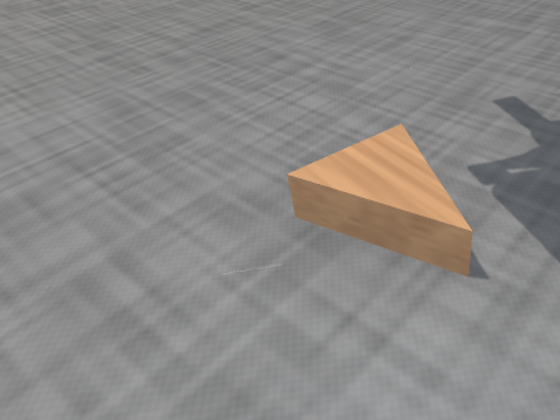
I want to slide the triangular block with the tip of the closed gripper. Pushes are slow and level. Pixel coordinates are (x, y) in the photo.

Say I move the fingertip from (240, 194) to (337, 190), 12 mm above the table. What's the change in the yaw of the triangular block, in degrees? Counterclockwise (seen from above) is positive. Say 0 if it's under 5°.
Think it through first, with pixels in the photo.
In the photo, it goes mostly right.
The center of mass is at (384, 193). Projected to the push's height, it's at (384, 186).
The push's line passes through the center of mass.
Pushing right, through the center of mass, slides it with almost no turn.
Answer: 0
